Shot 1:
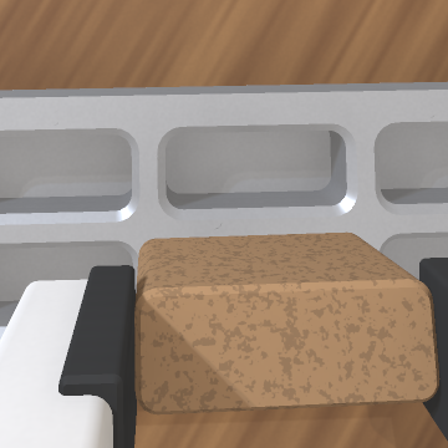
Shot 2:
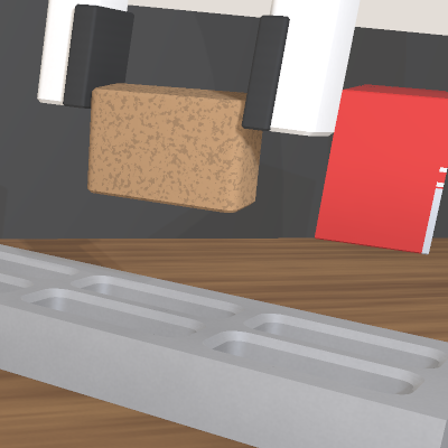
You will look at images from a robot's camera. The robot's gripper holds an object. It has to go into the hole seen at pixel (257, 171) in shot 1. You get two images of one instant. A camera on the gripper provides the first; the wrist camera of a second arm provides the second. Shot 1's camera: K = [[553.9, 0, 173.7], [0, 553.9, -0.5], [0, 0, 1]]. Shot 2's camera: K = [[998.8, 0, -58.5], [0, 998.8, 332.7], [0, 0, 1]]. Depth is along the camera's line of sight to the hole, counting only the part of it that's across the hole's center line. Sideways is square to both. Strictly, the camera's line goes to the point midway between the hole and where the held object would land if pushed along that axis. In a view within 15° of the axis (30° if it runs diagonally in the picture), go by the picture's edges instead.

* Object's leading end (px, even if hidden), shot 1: (252, 279)
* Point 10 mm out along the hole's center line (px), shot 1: (266, 185)
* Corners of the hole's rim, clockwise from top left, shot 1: (165, 135), (347, 131), (350, 208), (166, 212)
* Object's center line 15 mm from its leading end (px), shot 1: (272, 317)
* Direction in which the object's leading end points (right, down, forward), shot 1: [-0.04, 0.15, 0.99]
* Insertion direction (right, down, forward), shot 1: [-0.02, 0.05, 1.00]
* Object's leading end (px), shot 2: (168, 197)
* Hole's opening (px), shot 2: (110, 311)
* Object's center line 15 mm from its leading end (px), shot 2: (173, 131)
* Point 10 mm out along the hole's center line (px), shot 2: (116, 269)
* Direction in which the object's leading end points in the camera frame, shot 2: [0.01, 0.93, 0.35]
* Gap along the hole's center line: 26.7 mm
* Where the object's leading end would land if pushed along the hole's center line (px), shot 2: (153, 309)
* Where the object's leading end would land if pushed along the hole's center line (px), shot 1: (231, 221)
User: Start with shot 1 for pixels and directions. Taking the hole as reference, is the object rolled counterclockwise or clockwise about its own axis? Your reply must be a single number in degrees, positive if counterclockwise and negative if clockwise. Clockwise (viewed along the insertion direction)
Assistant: 0
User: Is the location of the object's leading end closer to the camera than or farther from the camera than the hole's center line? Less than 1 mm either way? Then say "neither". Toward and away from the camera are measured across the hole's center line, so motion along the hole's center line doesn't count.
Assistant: Farther
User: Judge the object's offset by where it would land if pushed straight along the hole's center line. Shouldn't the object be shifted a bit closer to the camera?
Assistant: Yes
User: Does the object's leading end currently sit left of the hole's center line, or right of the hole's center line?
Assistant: Left
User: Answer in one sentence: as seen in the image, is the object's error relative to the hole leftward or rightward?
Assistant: Its error is leftward.
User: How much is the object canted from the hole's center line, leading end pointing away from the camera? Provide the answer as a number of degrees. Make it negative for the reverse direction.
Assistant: 5
